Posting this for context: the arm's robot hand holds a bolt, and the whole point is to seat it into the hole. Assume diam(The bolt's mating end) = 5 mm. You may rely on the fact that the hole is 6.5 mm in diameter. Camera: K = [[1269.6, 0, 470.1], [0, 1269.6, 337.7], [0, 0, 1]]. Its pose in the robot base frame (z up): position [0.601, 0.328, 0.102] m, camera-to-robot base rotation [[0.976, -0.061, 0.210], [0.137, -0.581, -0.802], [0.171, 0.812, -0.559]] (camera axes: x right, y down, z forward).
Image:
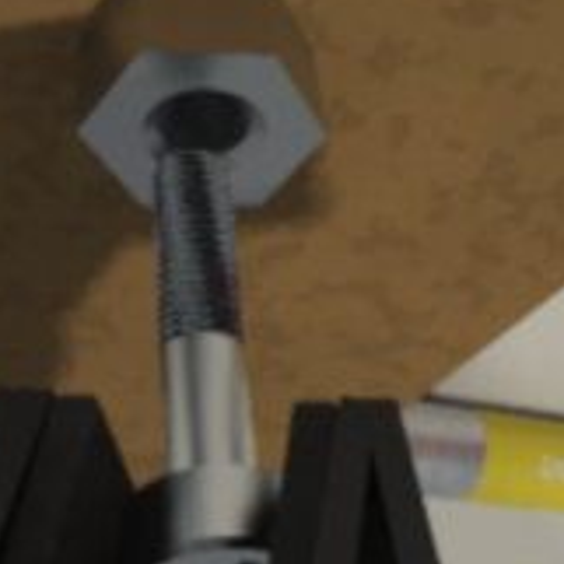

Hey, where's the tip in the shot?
[190, 175]
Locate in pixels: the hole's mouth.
[205, 134]
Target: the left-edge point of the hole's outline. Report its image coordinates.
[156, 135]
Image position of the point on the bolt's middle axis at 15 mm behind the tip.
[203, 361]
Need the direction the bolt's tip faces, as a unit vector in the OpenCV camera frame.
[-0.18, -0.79, 0.59]
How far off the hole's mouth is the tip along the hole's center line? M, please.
0.0058 m
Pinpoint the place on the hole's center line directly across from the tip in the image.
[209, 196]
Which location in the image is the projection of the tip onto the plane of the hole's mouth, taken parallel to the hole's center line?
[186, 112]
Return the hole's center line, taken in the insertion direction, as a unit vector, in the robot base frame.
[0.00, 0.00, -1.00]
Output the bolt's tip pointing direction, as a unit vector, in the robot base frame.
[0.00, -0.04, -1.00]
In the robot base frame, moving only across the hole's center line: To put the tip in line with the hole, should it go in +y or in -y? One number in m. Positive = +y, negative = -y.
-0.0021
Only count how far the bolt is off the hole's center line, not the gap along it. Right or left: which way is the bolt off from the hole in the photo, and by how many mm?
Left, 1.1 mm
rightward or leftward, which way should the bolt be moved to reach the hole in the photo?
rightward
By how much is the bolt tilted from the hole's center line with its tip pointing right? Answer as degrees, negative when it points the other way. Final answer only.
0
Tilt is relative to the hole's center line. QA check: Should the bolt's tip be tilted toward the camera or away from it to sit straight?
The tip should be tilted 2° toward the camera.
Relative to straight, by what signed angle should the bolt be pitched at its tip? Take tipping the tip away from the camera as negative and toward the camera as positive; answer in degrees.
+2°
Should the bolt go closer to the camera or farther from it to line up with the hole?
Farther
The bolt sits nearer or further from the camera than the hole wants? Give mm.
Nearer, 2.1 mm.
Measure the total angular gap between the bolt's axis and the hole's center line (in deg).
2
